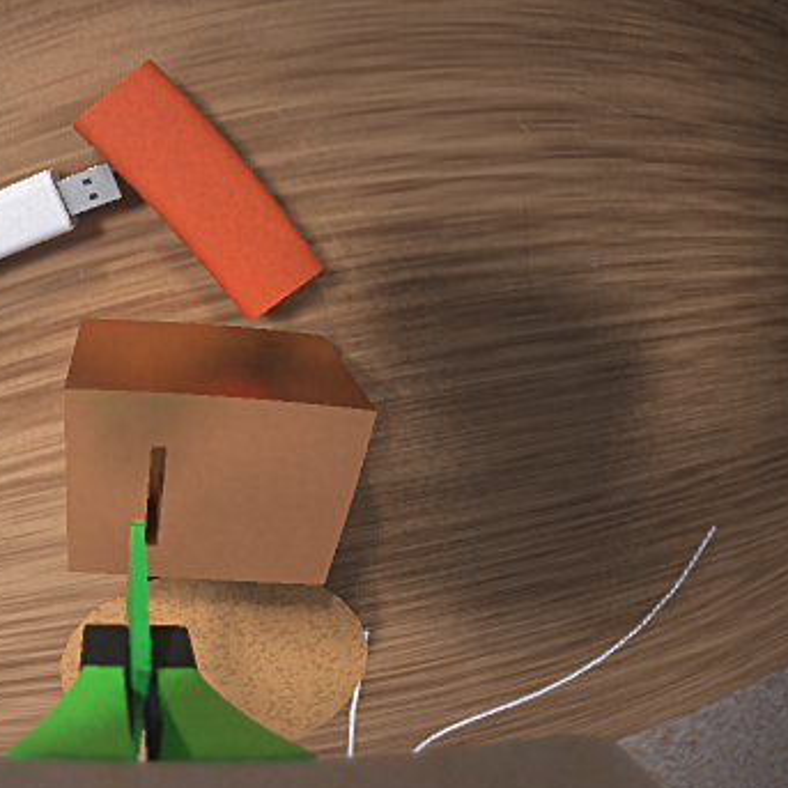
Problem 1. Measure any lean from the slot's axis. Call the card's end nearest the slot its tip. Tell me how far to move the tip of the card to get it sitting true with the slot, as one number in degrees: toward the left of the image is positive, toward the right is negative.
-2°
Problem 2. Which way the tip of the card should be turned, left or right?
It should be turned to the right.
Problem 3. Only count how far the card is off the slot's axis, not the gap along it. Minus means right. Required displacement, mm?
-4 mm
